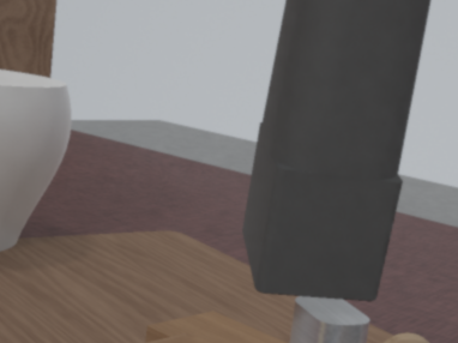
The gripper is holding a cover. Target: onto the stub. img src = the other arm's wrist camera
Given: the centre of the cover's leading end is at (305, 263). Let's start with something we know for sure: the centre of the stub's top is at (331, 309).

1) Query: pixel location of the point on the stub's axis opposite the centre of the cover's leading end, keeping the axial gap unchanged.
(337, 270)
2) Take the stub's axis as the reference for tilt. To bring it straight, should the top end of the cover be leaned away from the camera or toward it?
Lean it 9 degrees away from the camera.
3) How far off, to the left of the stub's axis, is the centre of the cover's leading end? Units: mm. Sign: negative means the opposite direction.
+5
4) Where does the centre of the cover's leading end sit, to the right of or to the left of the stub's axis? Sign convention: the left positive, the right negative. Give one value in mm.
+5
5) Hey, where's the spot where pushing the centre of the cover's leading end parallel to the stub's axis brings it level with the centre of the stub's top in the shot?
(300, 302)
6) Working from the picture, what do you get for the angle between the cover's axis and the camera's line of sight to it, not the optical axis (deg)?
66°
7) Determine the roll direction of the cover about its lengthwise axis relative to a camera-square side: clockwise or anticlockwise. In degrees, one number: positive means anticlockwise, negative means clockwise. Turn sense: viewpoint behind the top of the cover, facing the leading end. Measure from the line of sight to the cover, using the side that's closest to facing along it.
+14
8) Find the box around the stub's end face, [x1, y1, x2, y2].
[295, 295, 369, 325]
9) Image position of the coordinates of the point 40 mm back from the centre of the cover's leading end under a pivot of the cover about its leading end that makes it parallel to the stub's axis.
(338, 19)
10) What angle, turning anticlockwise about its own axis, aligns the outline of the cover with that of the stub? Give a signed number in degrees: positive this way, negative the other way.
+14
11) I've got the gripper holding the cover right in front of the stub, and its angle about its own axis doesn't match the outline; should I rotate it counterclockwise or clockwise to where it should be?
Rotate it 14° counterclockwise.
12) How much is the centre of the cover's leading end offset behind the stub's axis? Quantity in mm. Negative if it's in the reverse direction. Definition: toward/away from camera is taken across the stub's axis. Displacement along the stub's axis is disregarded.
+1
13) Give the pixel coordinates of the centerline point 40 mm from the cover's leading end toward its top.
(351, 24)
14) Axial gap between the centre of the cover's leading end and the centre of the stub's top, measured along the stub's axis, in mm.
7 mm
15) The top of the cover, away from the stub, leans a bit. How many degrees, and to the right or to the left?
3° to the right
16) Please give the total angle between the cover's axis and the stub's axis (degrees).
9°
